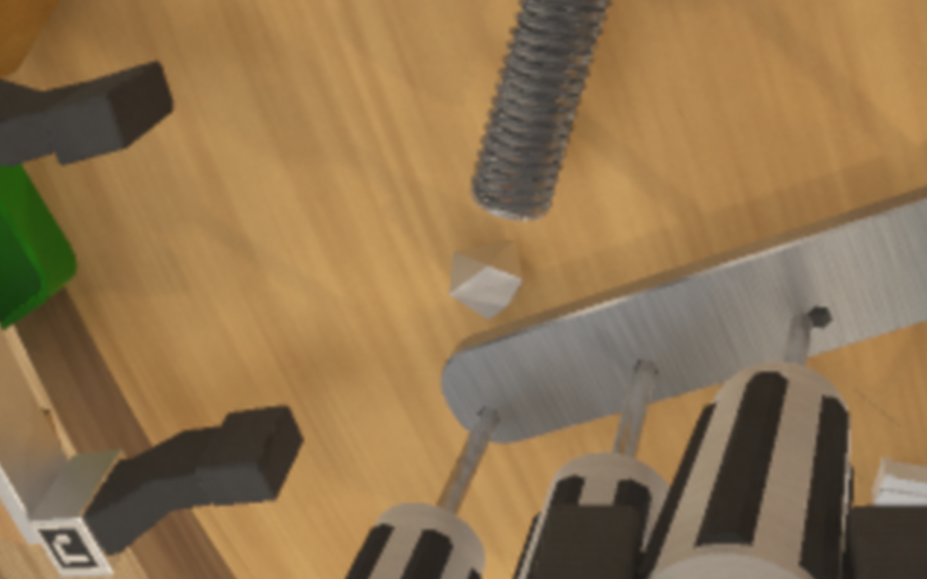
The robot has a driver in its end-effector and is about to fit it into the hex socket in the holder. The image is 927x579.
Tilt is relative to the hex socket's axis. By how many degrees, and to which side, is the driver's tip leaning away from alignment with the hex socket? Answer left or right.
4 degrees, right

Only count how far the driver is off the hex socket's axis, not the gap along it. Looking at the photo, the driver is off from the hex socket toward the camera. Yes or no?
No

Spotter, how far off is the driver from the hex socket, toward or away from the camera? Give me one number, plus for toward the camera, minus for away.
-1 mm

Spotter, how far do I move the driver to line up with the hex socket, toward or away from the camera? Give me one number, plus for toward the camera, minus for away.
+1 mm

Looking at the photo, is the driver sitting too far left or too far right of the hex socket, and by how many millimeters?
Too far left, 3 mm

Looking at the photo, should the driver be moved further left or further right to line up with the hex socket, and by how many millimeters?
Further right, 3 mm

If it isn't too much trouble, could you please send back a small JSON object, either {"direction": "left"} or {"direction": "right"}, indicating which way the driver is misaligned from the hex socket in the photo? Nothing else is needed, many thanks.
{"direction": "left"}

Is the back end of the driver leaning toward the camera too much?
Yes

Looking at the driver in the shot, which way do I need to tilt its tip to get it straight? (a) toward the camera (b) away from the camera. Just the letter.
a
